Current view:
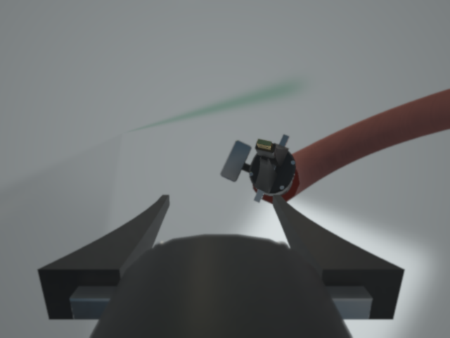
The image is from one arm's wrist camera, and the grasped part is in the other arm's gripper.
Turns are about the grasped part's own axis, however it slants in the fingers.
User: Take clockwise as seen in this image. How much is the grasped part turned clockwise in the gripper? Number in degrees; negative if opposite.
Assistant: -9.4
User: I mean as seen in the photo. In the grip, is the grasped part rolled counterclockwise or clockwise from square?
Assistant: Counterclockwise
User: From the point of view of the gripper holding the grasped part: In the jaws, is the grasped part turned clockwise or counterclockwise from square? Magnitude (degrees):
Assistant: 9.4° clockwise
